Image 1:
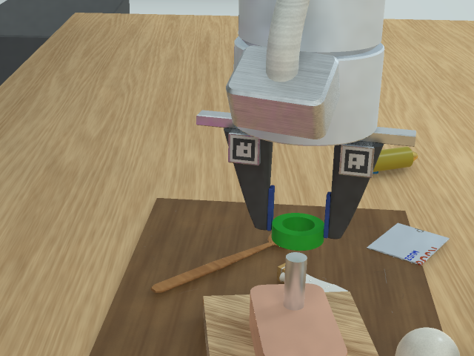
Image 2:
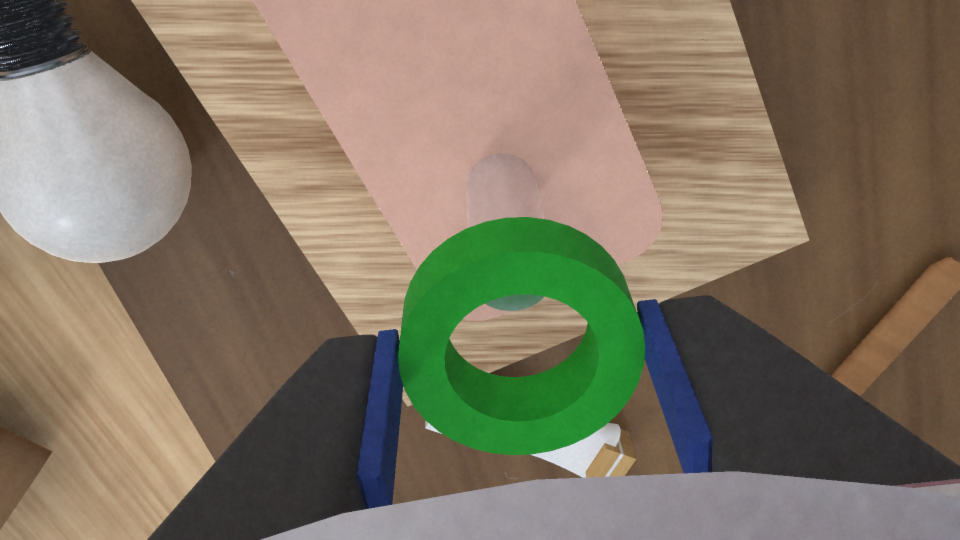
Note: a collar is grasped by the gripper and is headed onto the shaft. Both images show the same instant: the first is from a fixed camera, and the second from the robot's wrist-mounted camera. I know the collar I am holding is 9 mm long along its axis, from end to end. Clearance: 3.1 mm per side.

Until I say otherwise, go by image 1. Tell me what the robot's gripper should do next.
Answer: It's lined up and straight, so slide it straight on.
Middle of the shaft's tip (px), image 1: [296, 257]
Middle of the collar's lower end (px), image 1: [297, 238]
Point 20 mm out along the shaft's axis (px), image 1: [298, 225]
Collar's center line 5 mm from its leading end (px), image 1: [298, 230]
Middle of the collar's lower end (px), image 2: [517, 319]
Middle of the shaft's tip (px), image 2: [511, 274]
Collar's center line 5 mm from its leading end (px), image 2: [519, 340]
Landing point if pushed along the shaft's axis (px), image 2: [511, 274]
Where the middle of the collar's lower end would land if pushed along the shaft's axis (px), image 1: [296, 257]
